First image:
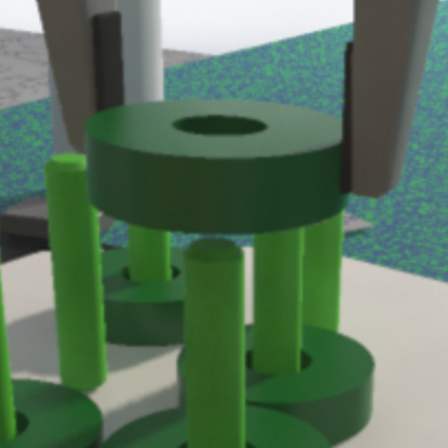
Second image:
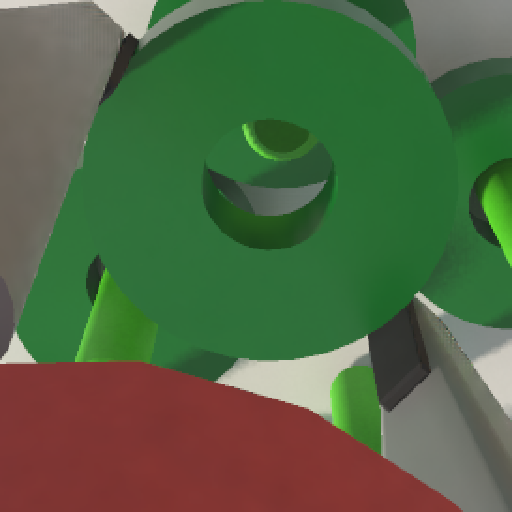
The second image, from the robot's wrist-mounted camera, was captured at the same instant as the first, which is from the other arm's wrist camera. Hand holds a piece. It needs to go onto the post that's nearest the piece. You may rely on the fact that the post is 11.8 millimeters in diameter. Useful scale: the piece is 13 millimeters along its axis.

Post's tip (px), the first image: (213, 243)
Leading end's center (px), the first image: (220, 196)
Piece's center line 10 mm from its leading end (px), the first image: (219, 143)
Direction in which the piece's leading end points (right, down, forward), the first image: [-0.04, 0.90, 0.43]
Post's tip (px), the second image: (282, 125)
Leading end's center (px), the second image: (269, 155)
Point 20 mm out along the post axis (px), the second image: (284, 165)
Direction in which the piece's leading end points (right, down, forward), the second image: [0.03, -0.19, 0.98]
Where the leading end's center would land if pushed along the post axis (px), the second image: (269, 138)
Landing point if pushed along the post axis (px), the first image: (220, 239)

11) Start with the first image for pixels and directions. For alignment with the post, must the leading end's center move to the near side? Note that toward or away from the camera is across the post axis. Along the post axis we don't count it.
Yes

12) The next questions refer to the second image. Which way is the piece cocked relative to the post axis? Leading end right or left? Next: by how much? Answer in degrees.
0 degrees
